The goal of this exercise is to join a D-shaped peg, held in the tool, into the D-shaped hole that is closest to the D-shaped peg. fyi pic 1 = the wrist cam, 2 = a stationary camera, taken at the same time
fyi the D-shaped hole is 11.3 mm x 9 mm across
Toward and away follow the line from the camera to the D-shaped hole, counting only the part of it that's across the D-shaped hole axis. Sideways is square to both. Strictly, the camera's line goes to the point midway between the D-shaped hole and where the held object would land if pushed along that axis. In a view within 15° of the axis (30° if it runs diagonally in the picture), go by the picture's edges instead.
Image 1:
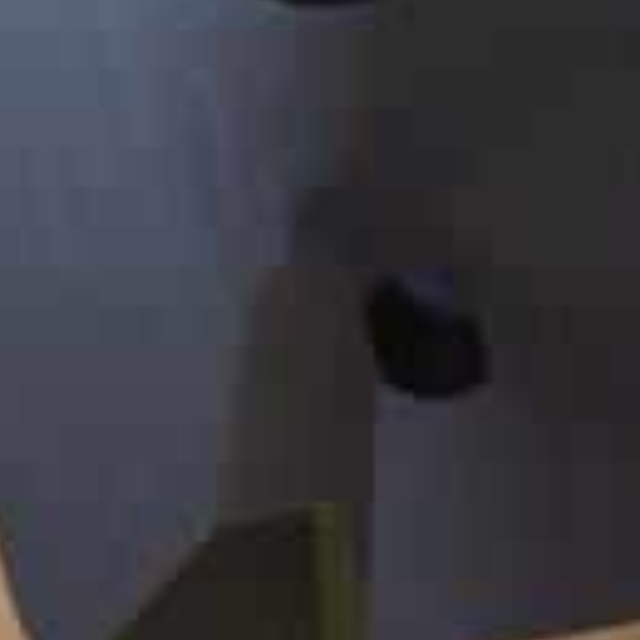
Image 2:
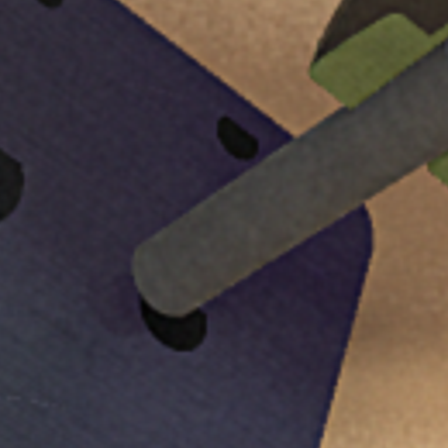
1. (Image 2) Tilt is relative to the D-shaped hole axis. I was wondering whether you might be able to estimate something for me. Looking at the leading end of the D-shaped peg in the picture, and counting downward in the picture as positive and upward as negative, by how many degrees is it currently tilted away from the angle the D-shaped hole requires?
-2.0°
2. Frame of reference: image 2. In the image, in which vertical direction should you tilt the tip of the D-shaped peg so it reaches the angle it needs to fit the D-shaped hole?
Down
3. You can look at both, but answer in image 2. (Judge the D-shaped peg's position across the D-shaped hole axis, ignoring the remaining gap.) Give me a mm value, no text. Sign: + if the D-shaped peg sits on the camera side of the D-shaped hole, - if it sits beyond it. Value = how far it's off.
8.8
